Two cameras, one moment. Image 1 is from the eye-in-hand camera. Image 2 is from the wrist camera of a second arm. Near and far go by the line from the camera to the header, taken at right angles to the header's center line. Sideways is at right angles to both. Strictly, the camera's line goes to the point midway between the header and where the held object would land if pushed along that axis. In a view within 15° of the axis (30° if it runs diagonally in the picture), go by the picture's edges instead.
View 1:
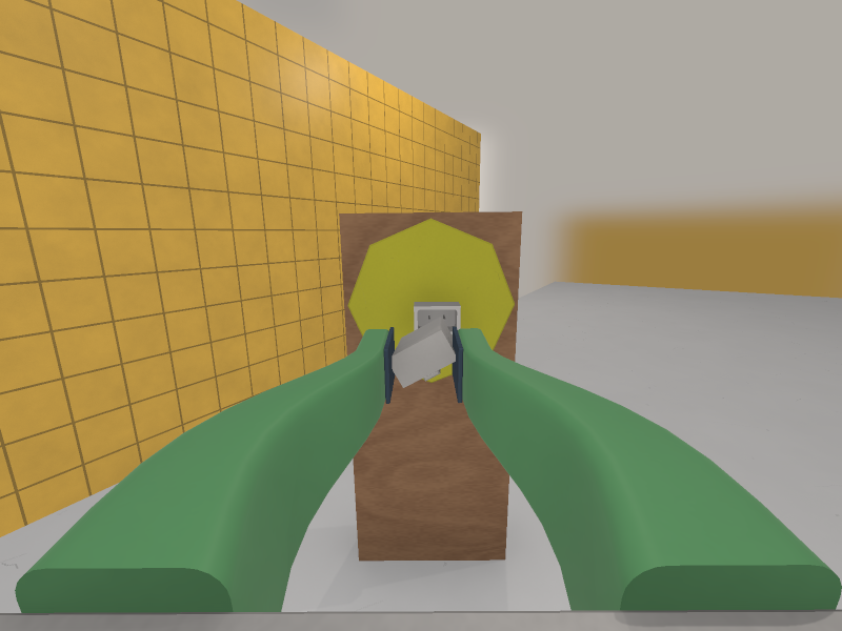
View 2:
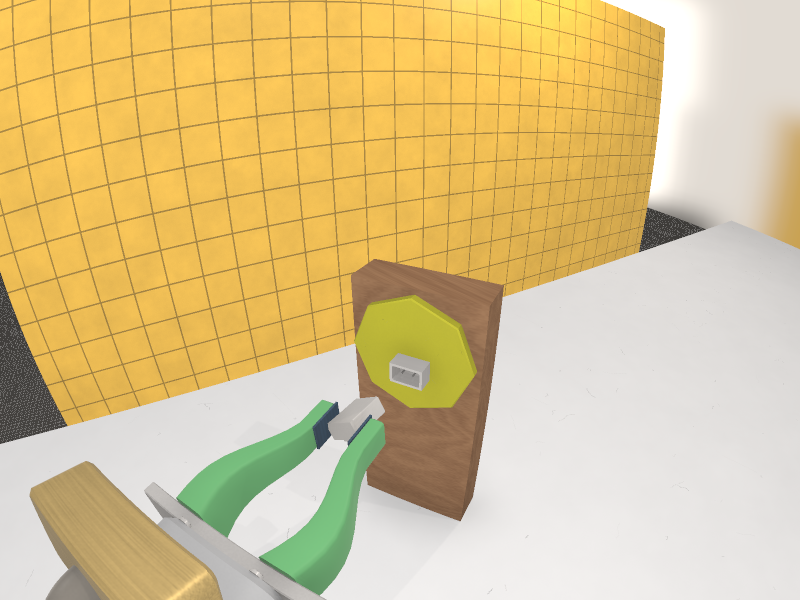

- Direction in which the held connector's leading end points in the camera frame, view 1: [0.08, -0.19, 0.98]
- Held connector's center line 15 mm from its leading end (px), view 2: (350, 423)
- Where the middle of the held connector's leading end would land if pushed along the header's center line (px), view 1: (426, 319)
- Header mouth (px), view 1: (437, 320)
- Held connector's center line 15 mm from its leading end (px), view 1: (423, 352)
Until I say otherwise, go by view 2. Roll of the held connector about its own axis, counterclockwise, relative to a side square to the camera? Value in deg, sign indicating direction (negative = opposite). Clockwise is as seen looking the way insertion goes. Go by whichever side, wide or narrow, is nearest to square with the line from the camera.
-25.6
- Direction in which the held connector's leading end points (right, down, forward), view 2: [0.53, -0.38, 0.75]
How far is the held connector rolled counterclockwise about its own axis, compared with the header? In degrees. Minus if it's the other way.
29.3
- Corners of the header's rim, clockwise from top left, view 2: (391, 365), (419, 374), (419, 388), (392, 379)
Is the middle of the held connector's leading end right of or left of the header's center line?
Left
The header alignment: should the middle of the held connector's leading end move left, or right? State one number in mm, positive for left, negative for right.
-4.0
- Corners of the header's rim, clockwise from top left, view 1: (417, 309), (457, 309), (456, 331), (417, 331)
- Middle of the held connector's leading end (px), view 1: (427, 338)
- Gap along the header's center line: 26.9 mm
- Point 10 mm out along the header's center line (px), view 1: (438, 327)
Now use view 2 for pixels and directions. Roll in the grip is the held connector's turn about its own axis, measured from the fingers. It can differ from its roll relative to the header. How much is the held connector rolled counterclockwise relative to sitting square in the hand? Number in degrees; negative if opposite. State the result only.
29.2
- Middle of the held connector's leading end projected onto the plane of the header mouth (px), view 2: (397, 373)
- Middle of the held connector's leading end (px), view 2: (370, 405)
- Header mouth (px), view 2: (405, 376)
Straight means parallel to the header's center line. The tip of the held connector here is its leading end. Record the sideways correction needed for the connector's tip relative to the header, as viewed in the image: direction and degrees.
Left, 4.5°
